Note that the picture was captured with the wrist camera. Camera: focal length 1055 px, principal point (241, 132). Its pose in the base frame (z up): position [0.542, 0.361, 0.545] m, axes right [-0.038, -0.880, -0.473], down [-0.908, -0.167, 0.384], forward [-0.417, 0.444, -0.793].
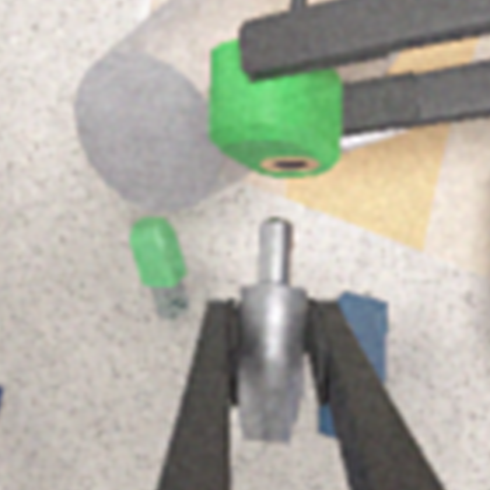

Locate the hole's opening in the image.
(290, 164)
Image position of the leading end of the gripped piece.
(277, 220)
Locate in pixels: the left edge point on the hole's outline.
(271, 164)
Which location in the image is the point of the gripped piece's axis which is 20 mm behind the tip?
(271, 347)
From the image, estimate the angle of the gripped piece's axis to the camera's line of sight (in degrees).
78
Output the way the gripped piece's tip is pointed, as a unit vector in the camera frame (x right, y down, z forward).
[0.06, -0.96, 0.28]
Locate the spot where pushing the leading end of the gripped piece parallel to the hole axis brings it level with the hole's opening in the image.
(277, 159)
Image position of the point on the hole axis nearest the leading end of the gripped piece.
(290, 224)
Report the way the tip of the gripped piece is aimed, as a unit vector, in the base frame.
[0.75, 0.24, -0.62]
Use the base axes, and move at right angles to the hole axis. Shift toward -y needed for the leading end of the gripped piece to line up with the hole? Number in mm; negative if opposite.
0.7
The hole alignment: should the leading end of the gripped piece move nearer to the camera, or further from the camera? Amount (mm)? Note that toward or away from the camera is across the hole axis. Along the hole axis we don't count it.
Hard to tell from this view: probably between 3.0 mm nearer and 8.0 mm further. I'd look again from closer, or from another side.
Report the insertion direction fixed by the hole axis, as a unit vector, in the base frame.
[0.75, 0.27, -0.60]
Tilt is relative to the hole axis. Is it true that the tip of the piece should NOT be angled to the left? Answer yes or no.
no
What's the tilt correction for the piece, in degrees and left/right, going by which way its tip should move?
2° left
